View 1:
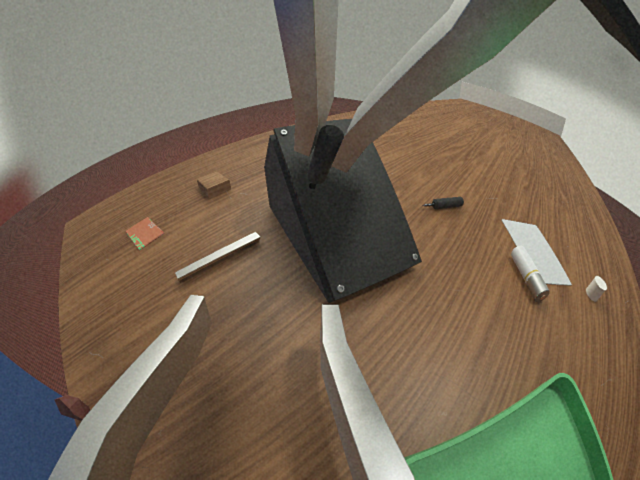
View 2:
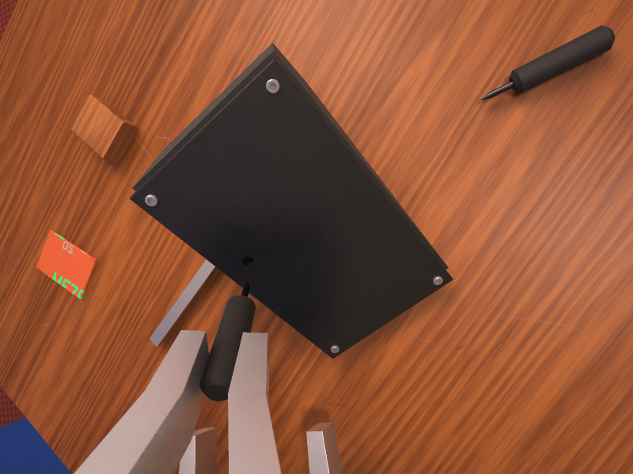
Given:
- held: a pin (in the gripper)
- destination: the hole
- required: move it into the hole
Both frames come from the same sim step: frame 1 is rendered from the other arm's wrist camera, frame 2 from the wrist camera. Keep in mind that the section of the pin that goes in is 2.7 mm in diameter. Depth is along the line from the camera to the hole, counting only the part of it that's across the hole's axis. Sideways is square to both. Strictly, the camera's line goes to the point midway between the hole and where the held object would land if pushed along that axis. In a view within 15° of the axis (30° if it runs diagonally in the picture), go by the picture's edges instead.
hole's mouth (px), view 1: (312, 186)
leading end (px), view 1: (311, 189)
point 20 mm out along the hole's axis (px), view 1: (321, 171)
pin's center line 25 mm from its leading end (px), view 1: (320, 166)
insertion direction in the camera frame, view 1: [-0.28, 0.21, 0.94]
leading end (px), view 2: (248, 282)
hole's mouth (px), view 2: (248, 261)
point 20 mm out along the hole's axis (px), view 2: (245, 292)
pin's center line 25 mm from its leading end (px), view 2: (236, 324)
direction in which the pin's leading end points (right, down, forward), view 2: [0.00, -0.47, 0.88]
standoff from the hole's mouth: 6.5 mm
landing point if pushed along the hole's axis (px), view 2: (248, 272)
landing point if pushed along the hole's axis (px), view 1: (309, 193)

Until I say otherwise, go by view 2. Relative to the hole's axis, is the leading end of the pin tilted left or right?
right

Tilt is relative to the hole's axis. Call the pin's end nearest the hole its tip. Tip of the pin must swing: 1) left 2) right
1

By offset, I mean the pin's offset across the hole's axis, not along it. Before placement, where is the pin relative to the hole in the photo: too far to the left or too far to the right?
It's too far to the right.

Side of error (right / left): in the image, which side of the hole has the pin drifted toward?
Right

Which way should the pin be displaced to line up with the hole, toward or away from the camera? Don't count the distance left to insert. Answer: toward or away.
toward

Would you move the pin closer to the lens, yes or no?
Yes

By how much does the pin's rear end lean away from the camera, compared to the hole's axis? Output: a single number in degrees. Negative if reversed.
-1
